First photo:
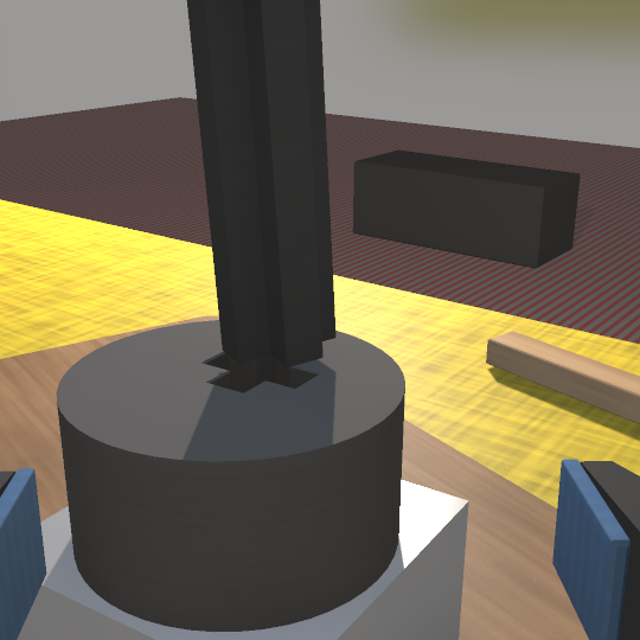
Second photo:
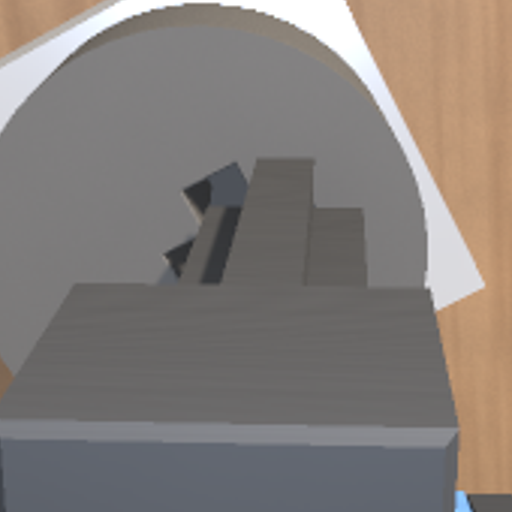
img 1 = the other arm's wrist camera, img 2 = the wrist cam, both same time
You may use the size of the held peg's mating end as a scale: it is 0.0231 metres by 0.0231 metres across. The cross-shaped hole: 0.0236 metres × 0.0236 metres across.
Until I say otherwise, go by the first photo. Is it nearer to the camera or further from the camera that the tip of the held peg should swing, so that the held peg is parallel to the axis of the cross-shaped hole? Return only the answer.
Nearer
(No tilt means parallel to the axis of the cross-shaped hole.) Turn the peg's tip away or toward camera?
toward
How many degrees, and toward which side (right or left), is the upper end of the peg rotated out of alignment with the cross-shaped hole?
3° to the left
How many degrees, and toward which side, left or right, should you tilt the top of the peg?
3 degrees, right
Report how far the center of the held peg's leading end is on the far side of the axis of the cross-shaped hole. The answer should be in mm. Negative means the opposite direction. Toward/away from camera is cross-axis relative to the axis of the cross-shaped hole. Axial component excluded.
5
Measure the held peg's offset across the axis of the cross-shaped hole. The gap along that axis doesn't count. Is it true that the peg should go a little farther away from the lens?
No
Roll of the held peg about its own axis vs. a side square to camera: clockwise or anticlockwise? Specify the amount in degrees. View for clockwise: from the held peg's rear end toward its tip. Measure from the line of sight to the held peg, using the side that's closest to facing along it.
25 degrees anticlockwise
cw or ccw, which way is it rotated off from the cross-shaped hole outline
cw
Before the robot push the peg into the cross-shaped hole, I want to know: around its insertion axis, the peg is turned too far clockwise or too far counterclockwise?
Too far clockwise
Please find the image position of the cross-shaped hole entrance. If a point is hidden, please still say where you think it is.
[260, 367]
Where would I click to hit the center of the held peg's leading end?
[279, 344]
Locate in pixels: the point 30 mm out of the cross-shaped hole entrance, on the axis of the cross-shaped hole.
[257, 229]
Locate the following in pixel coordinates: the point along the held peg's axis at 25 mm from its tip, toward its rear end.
[271, 232]
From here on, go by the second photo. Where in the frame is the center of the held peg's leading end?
[285, 234]
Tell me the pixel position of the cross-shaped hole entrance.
[246, 245]
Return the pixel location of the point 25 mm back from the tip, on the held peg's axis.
[277, 284]
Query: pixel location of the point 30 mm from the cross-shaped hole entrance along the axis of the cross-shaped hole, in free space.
[245, 306]
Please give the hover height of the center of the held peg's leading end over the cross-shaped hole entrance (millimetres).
3
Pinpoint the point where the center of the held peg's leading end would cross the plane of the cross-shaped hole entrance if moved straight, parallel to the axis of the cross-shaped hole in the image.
[284, 228]
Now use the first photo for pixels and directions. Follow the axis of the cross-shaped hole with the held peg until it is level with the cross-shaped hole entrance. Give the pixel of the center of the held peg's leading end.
[279, 358]
